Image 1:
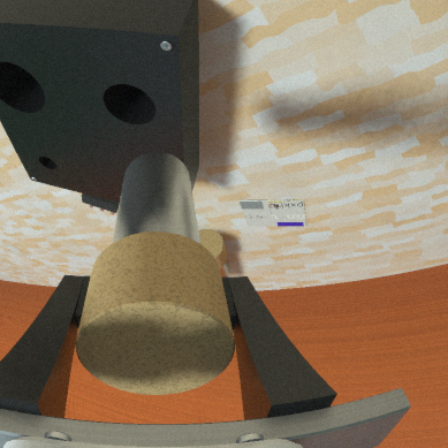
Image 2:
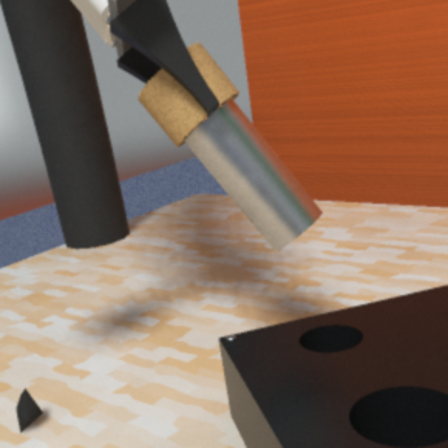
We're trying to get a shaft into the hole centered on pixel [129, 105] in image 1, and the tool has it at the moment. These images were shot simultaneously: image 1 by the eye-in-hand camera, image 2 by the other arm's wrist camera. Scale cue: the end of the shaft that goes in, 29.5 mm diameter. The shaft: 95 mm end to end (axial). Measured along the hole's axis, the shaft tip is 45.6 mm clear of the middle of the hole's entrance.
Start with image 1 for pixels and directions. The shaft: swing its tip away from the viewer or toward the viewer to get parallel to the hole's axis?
Toward
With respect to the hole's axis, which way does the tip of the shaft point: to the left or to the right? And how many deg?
Left, 5°
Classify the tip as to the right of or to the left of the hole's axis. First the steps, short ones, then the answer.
Tip at (156, 182), hole at (129, 105)
Gap along the axis ≈ 45.6 mm
Pushed straight in, it lands at (180, 110)
Its miss has a component of 50.2 px to the right
Scale that way ≈ 1.89 px/mm
Offset = 50.2 / 1.89 = 26.6 mm
So: Right
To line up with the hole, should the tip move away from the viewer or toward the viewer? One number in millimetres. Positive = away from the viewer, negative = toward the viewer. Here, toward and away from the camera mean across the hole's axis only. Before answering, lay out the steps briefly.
Image 1: tip at (156, 182), hole at (129, 105)
Image 2: tip at (298, 231), hole at (330, 338)
Let g be the gap along the axis, d the offset away from image 1's camera, and s the offset to the right in image 1
s ≈ 26.6 mm
In image 1 it looks 25.8 mm out along the axis: 0.76 g + 0.65 d - 0.05 s = 25.8
In image 2 it looks -11.0 mm across the axis (right is positive): 1.0 d = -11.0
Solving: g = 45.1 mm, d = -11.0 mm
So: 11.0
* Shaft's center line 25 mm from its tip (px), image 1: (156, 210)
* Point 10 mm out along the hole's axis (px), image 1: (123, 118)
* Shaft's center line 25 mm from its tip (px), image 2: (265, 191)
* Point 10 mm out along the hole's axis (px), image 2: (329, 318)
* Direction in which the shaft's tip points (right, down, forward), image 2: [0.64, 0.75, 0.17]
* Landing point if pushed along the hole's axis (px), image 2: (307, 317)
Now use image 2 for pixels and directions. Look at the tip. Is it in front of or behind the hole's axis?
Behind
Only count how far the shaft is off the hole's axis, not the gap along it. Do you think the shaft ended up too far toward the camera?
No
